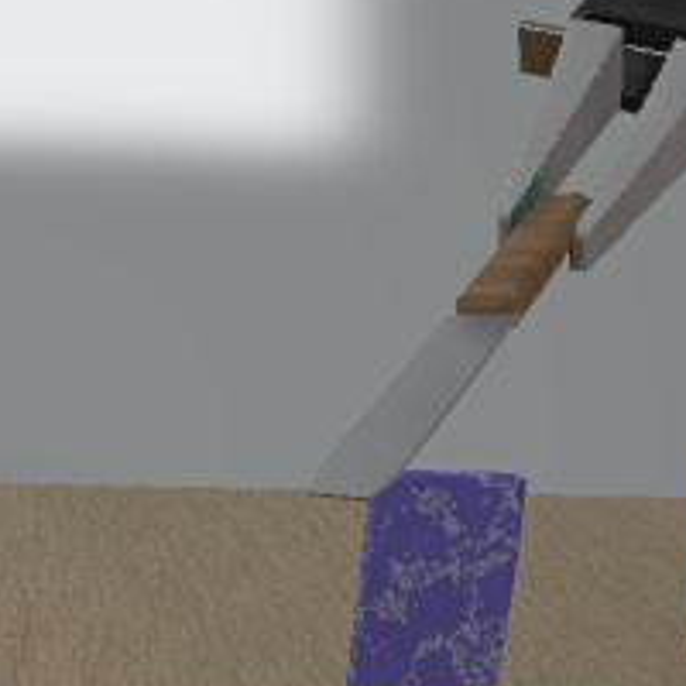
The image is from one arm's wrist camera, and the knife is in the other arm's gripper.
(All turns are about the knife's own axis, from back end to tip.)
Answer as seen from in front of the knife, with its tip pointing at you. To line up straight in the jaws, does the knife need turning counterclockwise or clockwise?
Clockwise

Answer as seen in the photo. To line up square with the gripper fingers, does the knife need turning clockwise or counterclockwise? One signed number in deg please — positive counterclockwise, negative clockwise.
-20

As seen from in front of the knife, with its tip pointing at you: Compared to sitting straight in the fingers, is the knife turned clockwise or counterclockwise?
Counterclockwise
